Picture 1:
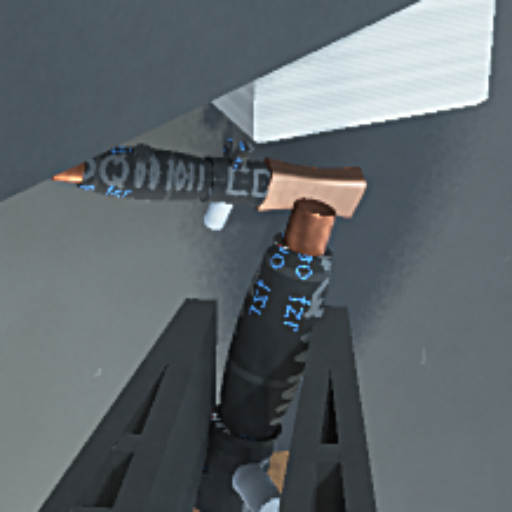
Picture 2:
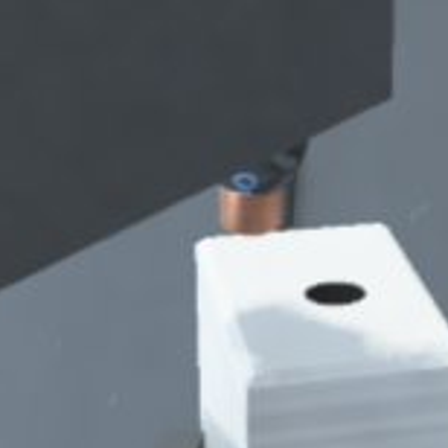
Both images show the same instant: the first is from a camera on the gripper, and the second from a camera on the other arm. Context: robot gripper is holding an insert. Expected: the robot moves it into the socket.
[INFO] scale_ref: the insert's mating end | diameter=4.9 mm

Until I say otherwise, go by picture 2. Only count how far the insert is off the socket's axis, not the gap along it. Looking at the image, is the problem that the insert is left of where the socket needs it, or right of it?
It's left of it.
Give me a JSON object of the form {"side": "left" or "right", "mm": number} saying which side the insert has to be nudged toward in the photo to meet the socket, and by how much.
{"side": "right", "mm": 7}
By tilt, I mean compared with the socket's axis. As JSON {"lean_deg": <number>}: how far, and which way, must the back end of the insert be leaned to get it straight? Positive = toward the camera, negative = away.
{"lean_deg": -16}
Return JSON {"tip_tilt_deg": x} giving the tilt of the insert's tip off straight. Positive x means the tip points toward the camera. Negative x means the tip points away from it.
{"tip_tilt_deg": -16}
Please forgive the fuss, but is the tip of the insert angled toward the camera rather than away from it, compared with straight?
No
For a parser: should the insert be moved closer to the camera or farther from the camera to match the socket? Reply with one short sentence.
It should be moved farther from the camera.
